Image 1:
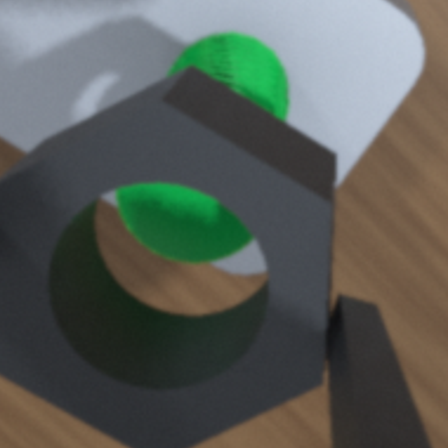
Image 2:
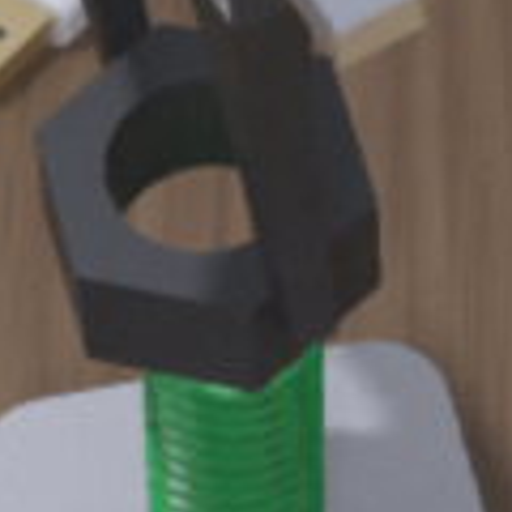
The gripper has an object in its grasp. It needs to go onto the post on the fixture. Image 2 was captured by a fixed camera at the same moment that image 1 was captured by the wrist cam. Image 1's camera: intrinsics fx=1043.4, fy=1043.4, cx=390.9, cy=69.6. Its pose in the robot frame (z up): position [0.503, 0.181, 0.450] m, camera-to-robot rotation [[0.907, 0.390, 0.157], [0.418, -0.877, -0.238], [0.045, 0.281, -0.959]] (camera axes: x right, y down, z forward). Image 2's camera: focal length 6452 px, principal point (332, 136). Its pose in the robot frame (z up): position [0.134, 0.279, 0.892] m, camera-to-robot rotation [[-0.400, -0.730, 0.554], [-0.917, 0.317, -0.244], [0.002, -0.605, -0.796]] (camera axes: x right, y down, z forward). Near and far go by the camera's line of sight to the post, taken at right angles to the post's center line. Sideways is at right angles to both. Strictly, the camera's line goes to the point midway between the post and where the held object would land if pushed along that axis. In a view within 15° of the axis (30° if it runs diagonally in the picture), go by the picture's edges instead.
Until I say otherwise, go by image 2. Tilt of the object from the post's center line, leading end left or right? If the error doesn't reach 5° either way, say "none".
none
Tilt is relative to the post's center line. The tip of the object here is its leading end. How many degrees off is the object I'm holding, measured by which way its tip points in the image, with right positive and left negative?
2.0°
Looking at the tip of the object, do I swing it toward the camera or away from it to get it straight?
Toward
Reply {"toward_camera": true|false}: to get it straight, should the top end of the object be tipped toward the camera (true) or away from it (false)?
{"toward_camera": false}
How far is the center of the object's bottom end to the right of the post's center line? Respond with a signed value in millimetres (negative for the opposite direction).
-2.0
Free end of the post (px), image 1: (193, 194)
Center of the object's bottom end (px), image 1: (190, 226)
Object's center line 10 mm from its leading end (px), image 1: (172, 260)
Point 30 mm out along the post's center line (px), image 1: (150, 319)
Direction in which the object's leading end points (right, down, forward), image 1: [-0.01, -0.20, 0.98]
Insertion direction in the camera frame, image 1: [-0.04, -0.28, 0.96]
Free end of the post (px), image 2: (232, 317)
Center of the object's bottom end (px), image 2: (212, 250)
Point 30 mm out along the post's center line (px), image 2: (229, 148)
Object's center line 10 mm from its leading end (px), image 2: (207, 200)
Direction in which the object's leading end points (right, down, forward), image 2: [0.03, 0.54, 0.84]
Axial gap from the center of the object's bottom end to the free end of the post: 12.3 mm
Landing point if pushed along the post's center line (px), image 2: (213, 318)
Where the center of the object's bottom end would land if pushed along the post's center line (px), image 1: (204, 183)
